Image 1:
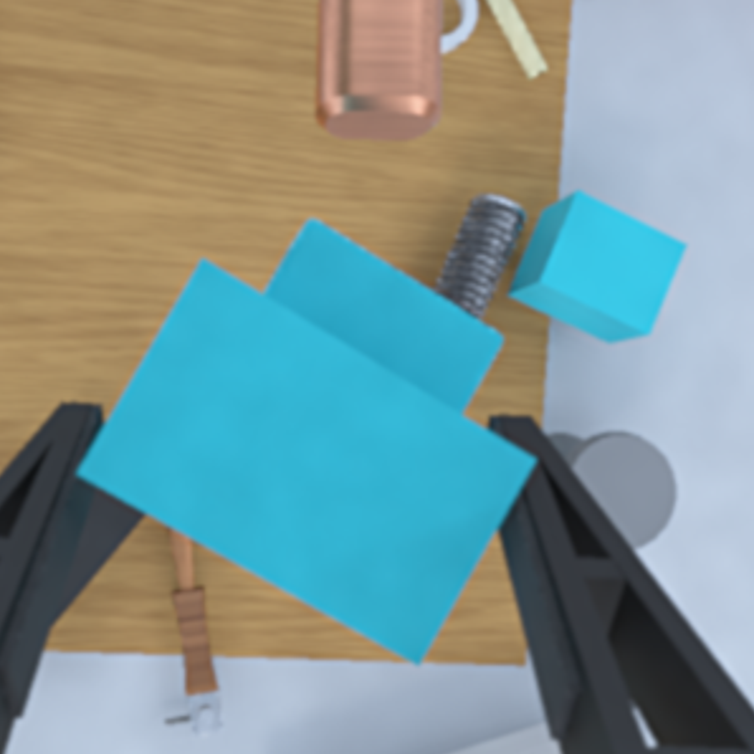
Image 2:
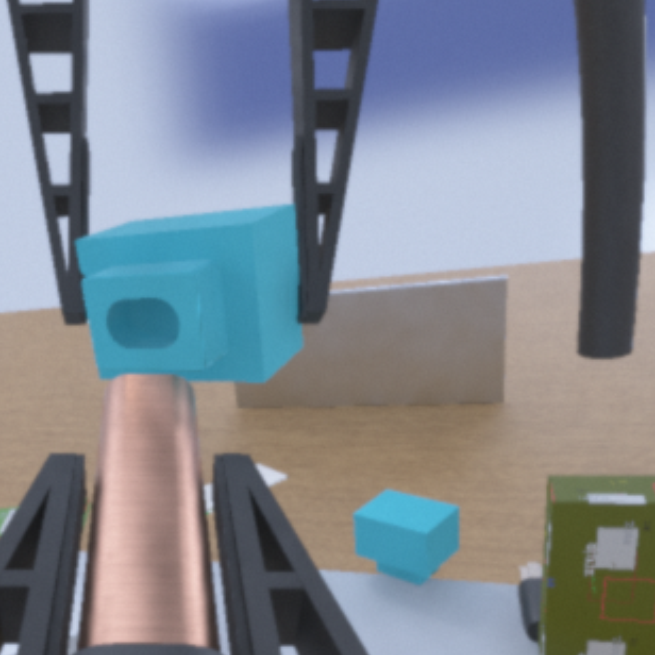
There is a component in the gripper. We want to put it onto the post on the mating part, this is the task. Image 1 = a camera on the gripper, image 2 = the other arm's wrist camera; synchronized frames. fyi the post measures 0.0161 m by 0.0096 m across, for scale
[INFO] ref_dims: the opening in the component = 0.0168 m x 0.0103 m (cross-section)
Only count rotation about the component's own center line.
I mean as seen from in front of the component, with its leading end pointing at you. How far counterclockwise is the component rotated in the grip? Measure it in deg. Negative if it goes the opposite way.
9
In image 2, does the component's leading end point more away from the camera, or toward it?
toward
